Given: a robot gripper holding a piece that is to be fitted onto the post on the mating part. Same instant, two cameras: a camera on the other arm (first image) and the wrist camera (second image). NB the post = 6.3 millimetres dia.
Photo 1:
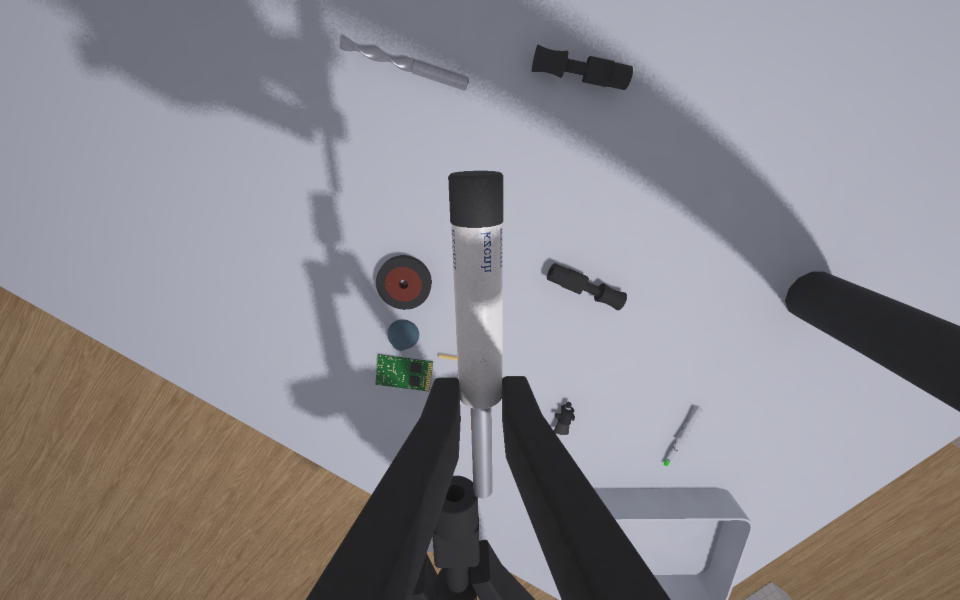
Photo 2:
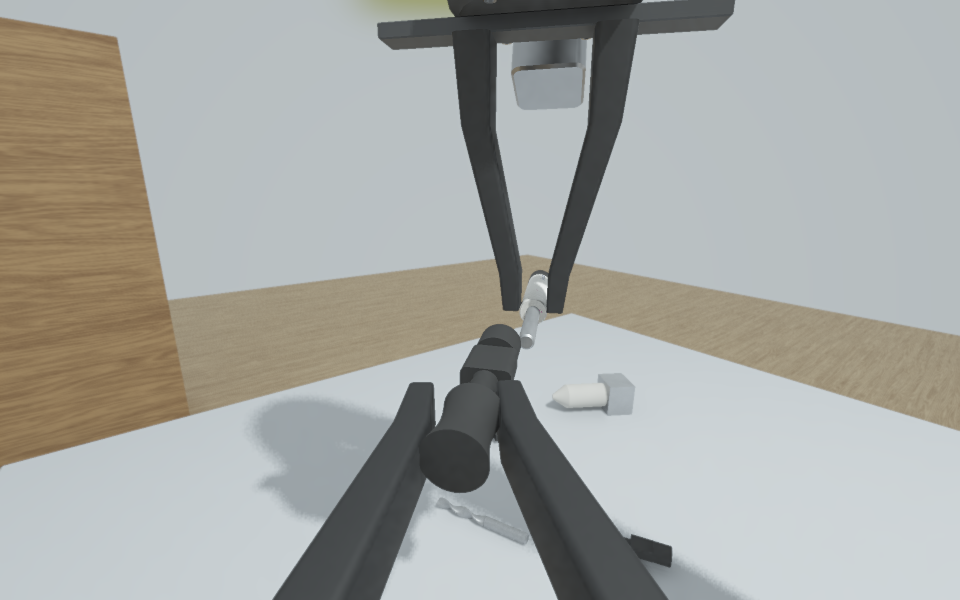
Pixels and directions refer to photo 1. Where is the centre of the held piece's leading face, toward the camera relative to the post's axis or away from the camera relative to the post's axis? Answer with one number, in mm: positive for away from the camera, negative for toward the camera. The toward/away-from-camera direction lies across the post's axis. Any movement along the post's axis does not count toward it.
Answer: 1
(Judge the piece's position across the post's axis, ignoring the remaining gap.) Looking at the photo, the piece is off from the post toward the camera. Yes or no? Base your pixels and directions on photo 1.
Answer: No
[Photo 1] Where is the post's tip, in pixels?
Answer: (482,492)
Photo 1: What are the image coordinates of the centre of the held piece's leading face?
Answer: (454,493)
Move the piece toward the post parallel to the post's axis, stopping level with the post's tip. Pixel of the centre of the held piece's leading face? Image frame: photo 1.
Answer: (454,491)
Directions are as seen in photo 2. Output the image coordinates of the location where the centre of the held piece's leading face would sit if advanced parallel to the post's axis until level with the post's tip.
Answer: (501,342)
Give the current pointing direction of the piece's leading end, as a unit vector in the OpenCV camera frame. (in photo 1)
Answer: [0.00, -0.91, -0.41]
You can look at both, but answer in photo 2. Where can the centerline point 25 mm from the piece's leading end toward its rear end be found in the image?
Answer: (488,373)
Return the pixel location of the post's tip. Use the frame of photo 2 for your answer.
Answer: (526,342)
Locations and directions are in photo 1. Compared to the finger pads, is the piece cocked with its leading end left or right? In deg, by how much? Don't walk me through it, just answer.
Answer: 14 deg right
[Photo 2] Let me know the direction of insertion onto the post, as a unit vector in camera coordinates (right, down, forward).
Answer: [0.19, -0.27, 0.94]
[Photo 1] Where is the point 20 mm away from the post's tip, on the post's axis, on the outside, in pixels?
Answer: (483,535)
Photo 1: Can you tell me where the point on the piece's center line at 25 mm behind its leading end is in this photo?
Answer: (456,544)
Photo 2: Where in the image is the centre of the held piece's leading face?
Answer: (500,342)
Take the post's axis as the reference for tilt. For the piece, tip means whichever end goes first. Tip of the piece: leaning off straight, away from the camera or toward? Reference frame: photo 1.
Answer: Toward
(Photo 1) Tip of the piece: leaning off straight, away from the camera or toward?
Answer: Toward
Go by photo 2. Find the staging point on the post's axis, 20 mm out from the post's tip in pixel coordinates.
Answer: (520,365)
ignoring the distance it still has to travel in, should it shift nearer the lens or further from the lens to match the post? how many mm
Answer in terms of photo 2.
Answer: nearer the lens, 3 mm
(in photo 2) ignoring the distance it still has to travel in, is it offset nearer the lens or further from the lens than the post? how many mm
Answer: further from the lens, 3 mm
